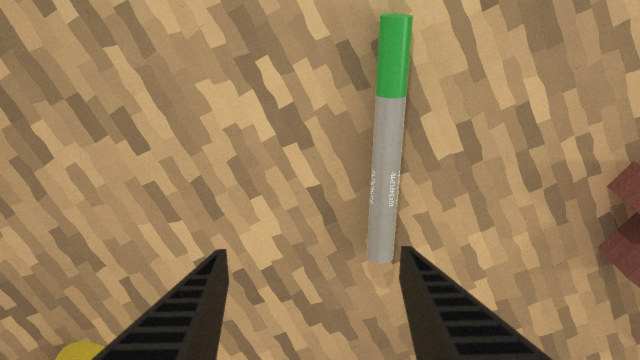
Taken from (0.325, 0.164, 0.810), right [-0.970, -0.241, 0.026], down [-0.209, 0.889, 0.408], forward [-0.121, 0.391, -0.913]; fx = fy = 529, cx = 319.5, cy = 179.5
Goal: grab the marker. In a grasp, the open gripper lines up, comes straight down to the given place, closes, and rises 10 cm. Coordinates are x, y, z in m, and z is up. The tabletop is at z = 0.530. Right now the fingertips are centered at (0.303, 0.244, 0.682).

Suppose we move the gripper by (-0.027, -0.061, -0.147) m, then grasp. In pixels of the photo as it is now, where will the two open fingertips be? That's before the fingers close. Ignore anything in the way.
(341, 11) and (438, 11)

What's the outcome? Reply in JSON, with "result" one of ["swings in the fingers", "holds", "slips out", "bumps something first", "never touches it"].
{"result": "holds"}
